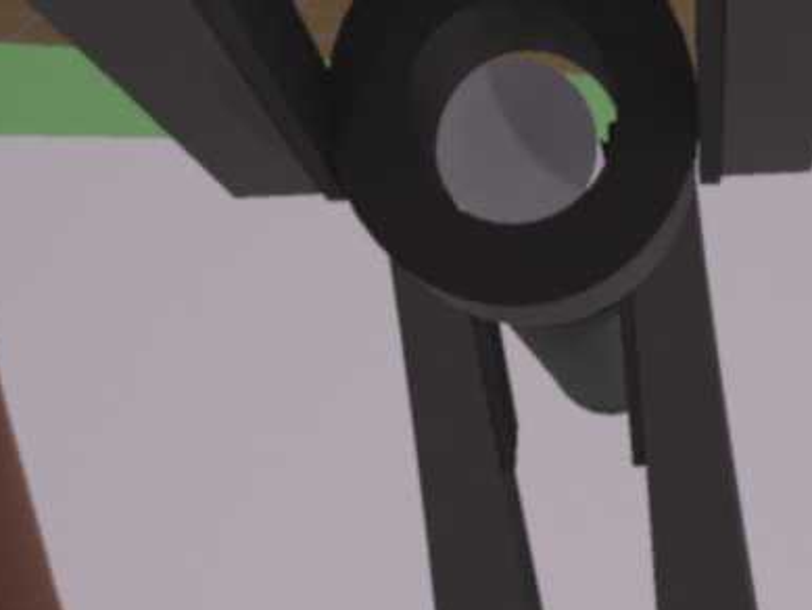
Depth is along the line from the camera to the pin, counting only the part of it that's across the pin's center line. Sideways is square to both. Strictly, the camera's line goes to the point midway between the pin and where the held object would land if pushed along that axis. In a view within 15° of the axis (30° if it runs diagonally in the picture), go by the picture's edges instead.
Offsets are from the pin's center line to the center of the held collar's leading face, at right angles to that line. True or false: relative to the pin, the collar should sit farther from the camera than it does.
True
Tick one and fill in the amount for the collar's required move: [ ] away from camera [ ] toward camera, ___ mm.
Away from camera, 4.8 mm
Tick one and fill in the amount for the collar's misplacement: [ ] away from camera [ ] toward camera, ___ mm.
Toward camera, 4.8 mm
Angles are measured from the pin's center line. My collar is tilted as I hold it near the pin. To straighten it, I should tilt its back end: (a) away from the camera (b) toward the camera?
a
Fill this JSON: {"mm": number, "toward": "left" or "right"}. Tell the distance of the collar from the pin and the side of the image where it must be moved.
{"mm": 0.9, "toward": "left"}
